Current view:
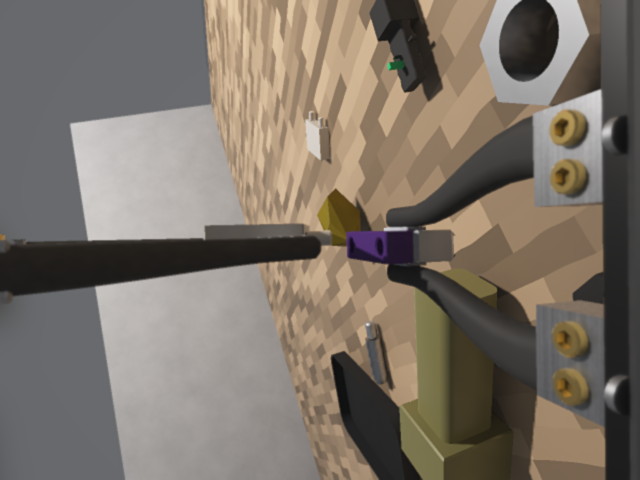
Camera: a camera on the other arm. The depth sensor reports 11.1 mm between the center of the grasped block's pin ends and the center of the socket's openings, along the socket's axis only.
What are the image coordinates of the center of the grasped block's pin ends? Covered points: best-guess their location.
(331, 237)
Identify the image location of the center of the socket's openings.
(363, 246)
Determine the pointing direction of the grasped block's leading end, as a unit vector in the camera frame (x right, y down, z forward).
[1.00, -0.02, -0.03]
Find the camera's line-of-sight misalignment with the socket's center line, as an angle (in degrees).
68
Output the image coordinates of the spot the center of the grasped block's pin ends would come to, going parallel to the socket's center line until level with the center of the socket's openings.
(363, 236)
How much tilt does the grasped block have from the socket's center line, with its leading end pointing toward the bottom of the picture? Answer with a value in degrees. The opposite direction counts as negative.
1
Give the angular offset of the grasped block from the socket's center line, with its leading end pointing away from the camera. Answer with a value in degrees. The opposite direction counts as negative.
-17
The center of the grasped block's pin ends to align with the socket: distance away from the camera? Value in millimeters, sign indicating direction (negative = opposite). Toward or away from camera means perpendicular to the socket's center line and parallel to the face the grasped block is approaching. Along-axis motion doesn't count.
0.1
